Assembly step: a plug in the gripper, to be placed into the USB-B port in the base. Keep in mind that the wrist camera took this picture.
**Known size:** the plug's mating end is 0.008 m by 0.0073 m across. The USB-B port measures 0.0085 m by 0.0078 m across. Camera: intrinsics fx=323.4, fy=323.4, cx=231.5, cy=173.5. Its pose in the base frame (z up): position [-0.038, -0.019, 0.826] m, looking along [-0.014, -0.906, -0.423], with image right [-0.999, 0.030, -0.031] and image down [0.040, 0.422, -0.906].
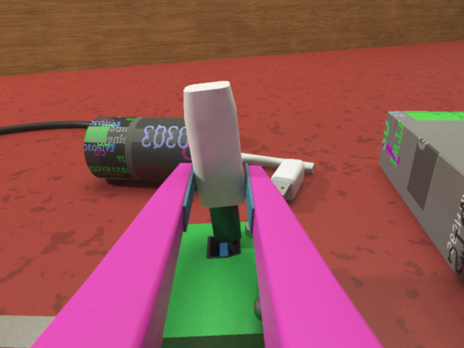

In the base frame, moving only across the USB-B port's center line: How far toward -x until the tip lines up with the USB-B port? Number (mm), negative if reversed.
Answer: -1.4
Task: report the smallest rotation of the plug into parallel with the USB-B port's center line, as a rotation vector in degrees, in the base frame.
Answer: [1, -5, 0]
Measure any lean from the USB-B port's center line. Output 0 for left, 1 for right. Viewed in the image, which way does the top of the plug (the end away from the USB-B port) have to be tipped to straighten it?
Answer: 1
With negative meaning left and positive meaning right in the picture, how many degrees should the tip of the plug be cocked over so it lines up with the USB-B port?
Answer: -5°
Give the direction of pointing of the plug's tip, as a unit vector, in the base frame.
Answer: [-0.08, -0.01, -1.00]
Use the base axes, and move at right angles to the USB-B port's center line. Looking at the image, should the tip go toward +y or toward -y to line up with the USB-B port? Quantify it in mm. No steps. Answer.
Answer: 3.1 mm +y
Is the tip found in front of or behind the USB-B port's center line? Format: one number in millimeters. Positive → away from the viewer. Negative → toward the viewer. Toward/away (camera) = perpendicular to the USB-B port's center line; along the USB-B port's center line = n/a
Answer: 3.1
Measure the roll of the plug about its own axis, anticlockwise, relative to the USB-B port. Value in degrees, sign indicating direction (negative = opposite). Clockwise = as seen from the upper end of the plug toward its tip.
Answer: -1
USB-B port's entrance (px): (223, 246)
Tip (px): (228, 234)
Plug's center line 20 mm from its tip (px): (219, 170)
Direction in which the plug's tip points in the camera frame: [0.11, 0.89, 0.43]
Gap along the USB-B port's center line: 1.8 mm
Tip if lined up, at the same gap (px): (223, 241)
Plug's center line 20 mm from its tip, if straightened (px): (225, 169)
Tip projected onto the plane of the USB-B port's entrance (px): (228, 239)
